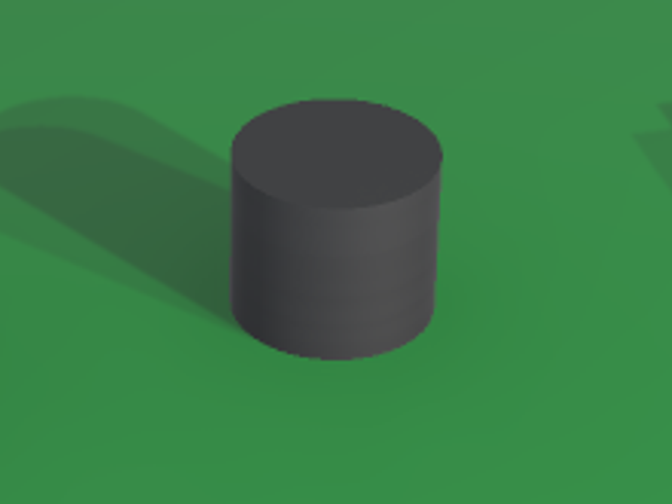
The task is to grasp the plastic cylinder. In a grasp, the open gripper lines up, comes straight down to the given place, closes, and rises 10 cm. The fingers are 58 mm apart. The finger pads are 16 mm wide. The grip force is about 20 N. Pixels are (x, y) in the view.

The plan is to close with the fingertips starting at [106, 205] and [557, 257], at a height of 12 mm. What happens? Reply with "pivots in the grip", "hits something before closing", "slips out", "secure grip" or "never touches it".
secure grip
